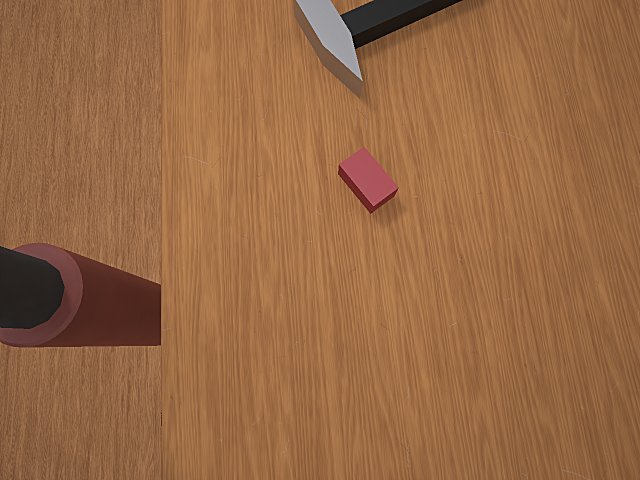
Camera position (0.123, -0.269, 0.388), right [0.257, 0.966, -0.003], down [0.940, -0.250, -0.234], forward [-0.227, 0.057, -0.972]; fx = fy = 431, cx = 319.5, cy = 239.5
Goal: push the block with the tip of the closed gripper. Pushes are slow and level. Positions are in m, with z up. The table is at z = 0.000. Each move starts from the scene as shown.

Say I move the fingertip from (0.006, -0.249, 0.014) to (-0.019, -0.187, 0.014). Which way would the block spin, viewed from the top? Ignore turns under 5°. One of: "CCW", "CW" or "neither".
CW

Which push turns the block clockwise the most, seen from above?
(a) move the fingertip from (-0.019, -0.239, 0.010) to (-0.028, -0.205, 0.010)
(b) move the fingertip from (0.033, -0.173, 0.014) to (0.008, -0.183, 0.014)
(a)

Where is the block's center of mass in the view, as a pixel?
(367, 180)

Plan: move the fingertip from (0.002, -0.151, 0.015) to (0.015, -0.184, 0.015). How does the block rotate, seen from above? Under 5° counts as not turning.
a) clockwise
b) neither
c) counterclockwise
a

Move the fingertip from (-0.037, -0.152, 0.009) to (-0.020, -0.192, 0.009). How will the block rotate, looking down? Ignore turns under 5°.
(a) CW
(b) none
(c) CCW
c

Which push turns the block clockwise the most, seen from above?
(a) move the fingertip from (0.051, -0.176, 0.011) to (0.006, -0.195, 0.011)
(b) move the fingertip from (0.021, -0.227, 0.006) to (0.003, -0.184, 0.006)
(a)

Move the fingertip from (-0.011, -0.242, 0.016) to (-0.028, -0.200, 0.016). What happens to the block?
It slides, and turns clockwise by about 25° (seen from above).
